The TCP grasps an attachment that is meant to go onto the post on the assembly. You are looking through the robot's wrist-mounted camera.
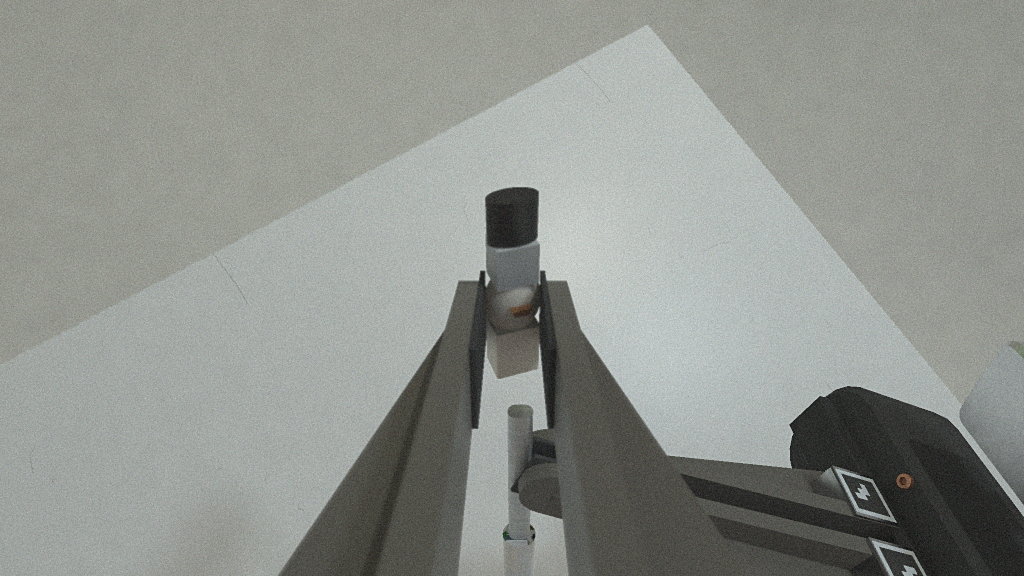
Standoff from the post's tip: 10.3 mm
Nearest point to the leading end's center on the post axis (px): (520, 380)

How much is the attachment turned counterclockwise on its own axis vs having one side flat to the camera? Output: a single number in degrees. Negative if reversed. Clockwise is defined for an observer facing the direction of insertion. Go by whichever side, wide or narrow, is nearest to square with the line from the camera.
20
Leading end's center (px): (512, 363)
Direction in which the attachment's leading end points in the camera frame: [0.01, 0.80, 0.61]

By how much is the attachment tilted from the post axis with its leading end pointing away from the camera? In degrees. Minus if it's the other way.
0

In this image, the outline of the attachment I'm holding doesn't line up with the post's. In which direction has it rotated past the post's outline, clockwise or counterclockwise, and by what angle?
Counterclockwise, 20°.

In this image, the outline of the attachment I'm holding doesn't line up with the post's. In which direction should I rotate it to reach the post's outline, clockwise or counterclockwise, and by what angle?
Clockwise, 20°.
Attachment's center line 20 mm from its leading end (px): (512, 295)

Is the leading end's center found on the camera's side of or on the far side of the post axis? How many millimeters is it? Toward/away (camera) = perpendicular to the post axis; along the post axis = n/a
5.6 mm to the far side

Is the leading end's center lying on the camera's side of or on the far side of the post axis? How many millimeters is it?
5.6 mm to the far side

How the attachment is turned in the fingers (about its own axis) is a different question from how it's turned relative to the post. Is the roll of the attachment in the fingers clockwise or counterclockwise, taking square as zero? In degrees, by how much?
20° counterclockwise
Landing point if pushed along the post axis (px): (512, 393)
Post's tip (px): (520, 411)
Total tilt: 0°
